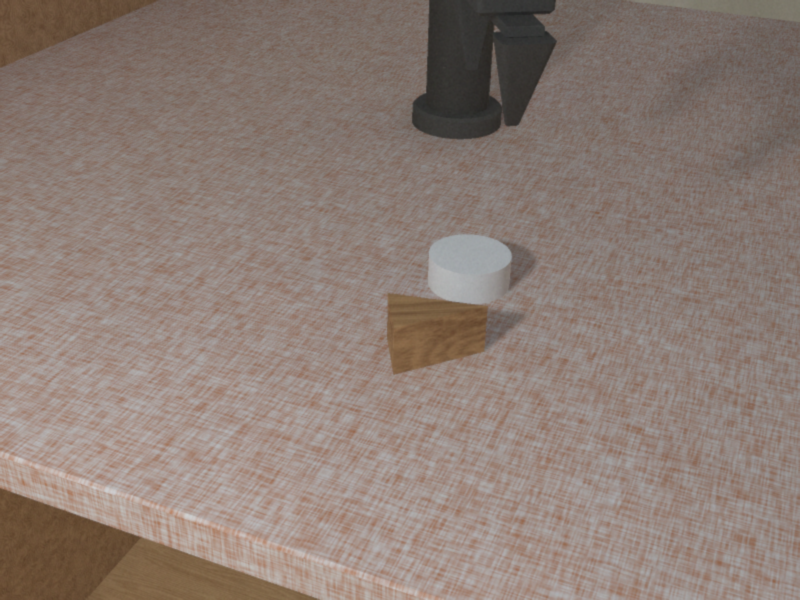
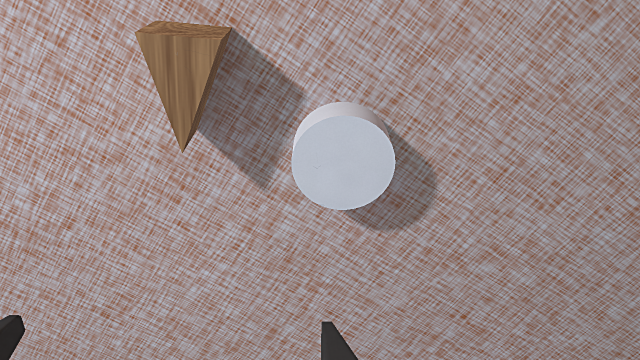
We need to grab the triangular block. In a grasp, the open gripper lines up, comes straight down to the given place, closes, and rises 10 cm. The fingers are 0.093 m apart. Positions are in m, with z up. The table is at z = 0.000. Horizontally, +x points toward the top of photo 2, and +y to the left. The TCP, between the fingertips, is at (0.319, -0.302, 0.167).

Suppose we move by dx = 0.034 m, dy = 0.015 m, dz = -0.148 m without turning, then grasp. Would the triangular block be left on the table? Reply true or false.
false

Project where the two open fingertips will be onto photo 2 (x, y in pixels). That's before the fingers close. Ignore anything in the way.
(124, 84) and (294, 88)

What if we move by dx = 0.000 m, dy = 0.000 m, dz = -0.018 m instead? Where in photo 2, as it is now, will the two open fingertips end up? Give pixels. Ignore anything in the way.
(50, 286) and (321, 292)

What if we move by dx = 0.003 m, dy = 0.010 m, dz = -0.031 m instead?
(38, 257) and (294, 262)

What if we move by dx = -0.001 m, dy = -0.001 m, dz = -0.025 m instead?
(65, 276) and (325, 281)

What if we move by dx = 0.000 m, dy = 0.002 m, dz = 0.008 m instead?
(0, 342) and (313, 348)
